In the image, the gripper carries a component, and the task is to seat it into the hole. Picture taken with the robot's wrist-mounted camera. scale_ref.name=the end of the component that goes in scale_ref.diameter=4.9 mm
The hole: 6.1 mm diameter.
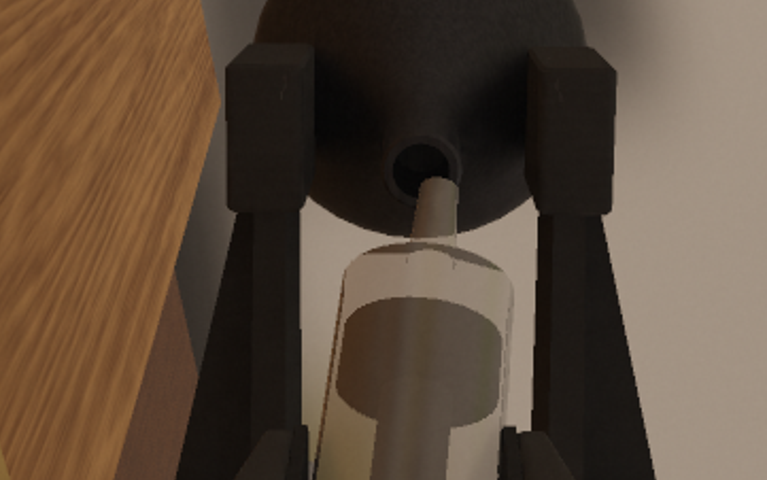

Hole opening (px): (421, 171)
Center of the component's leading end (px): (439, 188)
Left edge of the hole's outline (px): (392, 171)
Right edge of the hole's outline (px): (449, 170)
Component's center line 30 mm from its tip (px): (410, 458)
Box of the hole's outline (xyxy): [392, 143, 449, 198]
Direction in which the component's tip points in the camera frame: [0.08, -0.78, 0.62]
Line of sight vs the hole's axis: 18.1°
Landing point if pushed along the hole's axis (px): (438, 180)
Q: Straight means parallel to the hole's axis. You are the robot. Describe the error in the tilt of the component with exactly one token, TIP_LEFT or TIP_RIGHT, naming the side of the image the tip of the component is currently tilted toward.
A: TIP_RIGHT
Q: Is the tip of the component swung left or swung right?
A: It's swung right.
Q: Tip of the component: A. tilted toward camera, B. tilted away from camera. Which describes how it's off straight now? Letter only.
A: A
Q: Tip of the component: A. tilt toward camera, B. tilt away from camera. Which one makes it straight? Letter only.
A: B
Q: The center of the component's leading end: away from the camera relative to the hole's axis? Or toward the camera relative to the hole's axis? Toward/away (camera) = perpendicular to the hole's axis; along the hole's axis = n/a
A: Away
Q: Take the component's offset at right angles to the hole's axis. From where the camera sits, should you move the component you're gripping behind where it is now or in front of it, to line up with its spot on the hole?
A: In front
